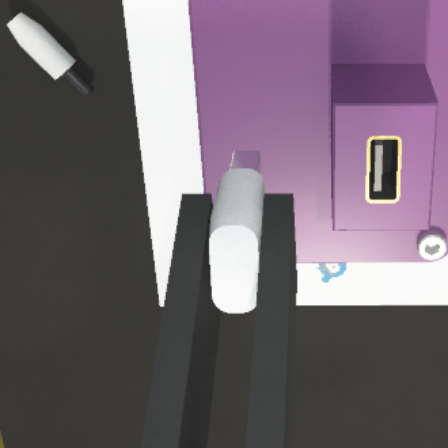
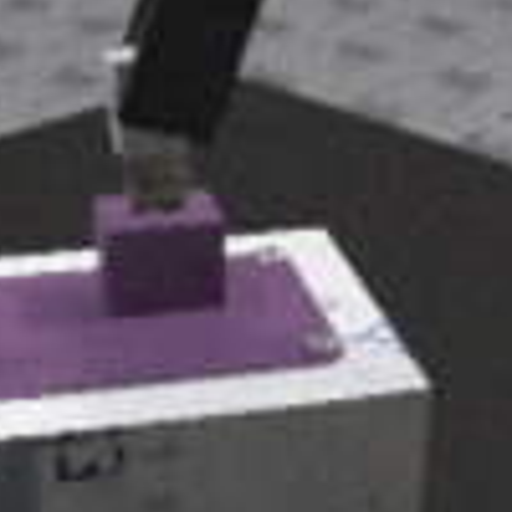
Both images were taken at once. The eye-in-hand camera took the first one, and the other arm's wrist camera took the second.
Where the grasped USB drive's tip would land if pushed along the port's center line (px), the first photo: x=253, y=153
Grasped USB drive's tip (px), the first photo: x=248, y=183

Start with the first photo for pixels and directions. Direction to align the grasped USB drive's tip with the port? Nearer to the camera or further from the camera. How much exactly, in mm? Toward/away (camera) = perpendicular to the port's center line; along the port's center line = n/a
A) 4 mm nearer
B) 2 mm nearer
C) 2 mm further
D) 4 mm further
D

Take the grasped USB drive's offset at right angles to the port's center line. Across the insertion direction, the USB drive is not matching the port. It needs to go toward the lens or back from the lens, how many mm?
Back from the lens, 4 mm.
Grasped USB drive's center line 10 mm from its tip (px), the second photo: x=153, y=156
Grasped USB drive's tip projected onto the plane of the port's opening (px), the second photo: x=161, y=255
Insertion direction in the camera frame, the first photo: [-0.01, -0.48, 0.88]
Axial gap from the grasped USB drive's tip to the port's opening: 12 mm

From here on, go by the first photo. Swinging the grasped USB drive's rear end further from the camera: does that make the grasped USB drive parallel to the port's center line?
Yes

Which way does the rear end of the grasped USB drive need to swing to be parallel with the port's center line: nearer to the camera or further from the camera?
Further
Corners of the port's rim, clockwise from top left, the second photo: x=128, y=206, x=183, y=201, x=187, y=210, x=131, y=216
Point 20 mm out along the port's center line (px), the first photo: x=392, y=223
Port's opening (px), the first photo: x=383, y=170
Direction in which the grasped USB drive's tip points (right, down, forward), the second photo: [0.12, 0.92, 0.36]
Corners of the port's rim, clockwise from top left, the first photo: x=370, y=139, x=398, y=138, x=396, y=200, x=368, y=200
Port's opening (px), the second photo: x=157, y=208
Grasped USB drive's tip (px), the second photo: x=159, y=201
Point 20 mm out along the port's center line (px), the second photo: x=155, y=125
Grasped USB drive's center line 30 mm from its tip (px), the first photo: x=236, y=261

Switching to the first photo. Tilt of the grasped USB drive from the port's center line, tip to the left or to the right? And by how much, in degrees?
Left, 1°

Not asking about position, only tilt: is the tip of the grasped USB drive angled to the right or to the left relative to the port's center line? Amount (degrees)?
Left, 1°
